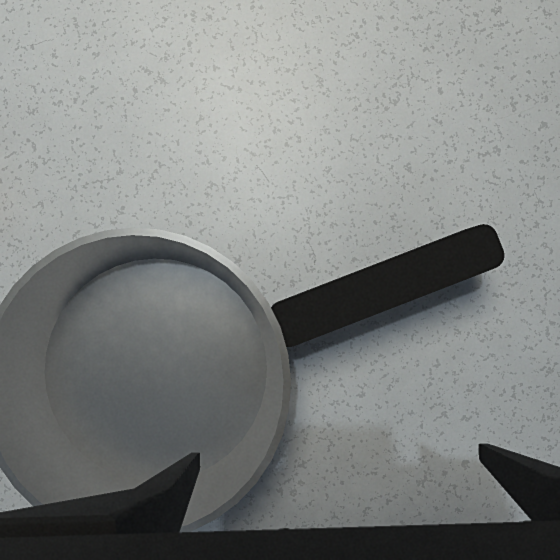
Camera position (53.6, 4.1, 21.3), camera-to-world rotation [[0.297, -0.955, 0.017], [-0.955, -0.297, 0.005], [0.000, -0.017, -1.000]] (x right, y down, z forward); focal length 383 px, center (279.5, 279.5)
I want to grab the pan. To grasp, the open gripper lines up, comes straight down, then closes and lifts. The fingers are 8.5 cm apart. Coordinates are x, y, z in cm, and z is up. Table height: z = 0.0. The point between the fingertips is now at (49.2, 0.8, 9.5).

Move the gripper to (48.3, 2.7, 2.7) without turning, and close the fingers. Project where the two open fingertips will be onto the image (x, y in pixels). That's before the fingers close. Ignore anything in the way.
(187, 401) and (363, 396)

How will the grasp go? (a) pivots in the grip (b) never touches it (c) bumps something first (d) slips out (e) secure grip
a

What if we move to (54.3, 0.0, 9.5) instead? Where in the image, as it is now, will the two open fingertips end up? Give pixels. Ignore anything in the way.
(274, 306) and (551, 298)

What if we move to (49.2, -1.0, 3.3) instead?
(265, 411) and (447, 406)

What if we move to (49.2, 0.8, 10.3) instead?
(194, 472) and (492, 463)
